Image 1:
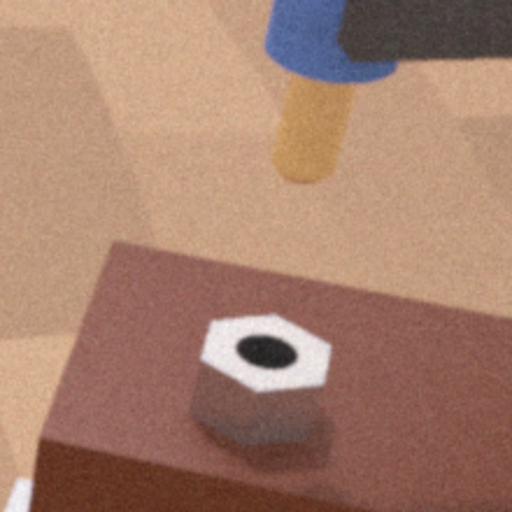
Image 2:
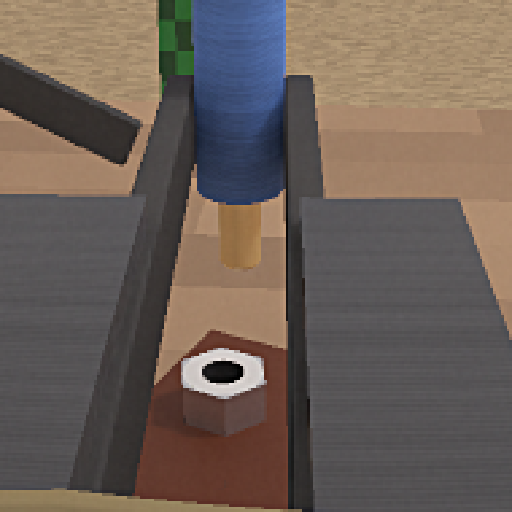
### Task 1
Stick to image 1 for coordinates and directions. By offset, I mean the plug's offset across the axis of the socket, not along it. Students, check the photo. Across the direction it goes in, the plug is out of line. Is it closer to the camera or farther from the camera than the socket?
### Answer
Farther
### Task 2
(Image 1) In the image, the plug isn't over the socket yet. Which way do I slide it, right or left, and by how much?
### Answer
Right, 1 mm
